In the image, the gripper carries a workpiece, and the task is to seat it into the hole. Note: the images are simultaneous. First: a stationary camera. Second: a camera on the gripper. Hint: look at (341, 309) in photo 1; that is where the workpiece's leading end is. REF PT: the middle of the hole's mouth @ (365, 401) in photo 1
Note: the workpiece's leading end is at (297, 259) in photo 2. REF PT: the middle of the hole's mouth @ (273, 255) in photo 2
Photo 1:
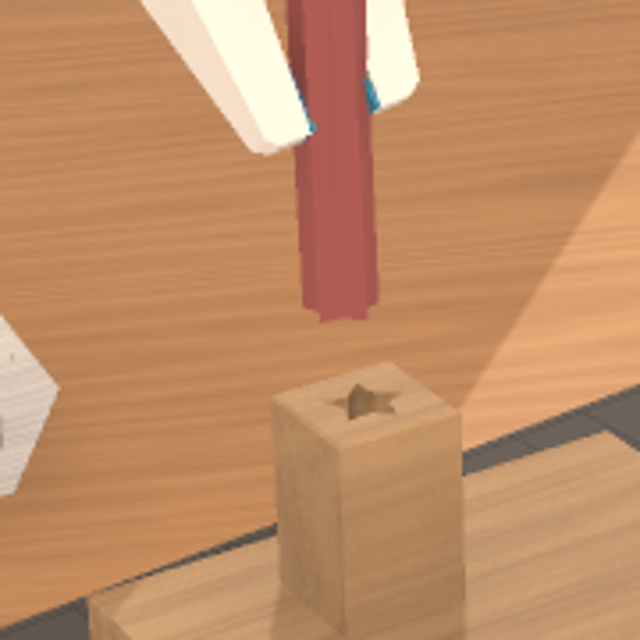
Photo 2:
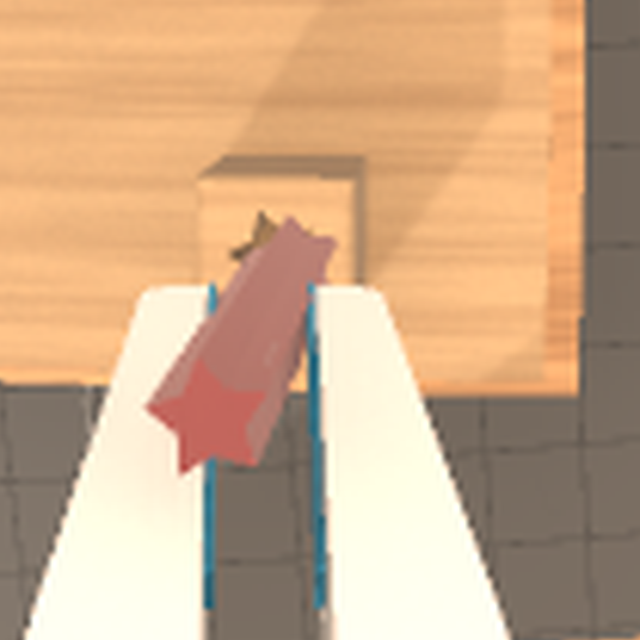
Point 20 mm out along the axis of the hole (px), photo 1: (358, 225)
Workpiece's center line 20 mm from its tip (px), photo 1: (332, 121)
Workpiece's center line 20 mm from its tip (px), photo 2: (267, 313)
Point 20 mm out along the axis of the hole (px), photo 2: (248, 291)
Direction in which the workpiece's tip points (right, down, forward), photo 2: [0.14, -0.14, 0.98]
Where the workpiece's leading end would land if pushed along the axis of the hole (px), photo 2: (308, 239)
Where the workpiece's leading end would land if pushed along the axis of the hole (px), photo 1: (345, 415)
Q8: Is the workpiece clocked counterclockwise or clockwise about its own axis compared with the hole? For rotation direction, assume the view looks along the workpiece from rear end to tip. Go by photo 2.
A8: Clockwise
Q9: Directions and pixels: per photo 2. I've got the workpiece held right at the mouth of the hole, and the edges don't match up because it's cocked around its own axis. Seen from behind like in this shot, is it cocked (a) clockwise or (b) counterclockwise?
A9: a
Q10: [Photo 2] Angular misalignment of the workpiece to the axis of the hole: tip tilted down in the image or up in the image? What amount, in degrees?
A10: 3° up
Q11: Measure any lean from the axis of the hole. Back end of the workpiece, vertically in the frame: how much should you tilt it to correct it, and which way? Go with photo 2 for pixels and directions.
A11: 3°, up
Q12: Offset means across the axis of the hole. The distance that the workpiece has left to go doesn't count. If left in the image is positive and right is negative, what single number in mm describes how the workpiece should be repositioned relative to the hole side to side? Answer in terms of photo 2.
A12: +3.2 mm
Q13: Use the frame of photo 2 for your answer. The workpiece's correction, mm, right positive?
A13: -3.2 mm
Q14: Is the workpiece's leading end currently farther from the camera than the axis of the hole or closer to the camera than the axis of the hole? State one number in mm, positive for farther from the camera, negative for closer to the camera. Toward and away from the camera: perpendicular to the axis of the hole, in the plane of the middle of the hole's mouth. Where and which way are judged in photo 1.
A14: -2.9
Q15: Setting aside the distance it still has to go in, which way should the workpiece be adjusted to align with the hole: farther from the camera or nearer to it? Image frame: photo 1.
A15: Farther
